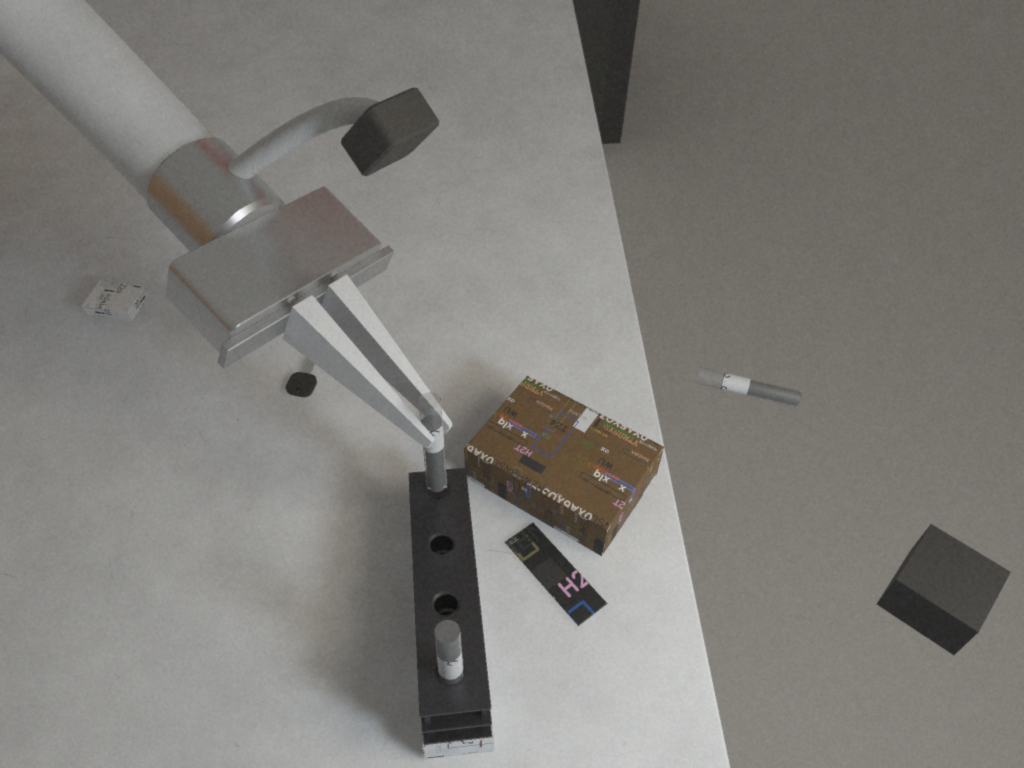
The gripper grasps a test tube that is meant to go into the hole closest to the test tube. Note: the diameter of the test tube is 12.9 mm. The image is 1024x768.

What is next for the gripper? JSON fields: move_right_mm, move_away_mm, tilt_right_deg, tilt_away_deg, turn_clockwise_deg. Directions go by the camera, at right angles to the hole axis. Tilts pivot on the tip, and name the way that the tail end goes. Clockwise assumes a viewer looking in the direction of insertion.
{"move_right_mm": 0.1, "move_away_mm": 0.0, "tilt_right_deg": 0, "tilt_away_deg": 0, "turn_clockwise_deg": 0}
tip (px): x=436, y=484
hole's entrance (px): x=437, y=490
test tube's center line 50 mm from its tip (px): x=432, y=431
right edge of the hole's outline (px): x=448, y=489
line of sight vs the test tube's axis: 39 degrees
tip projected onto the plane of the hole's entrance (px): x=437, y=490
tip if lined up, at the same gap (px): x=436, y=484
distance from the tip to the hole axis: 0 mm
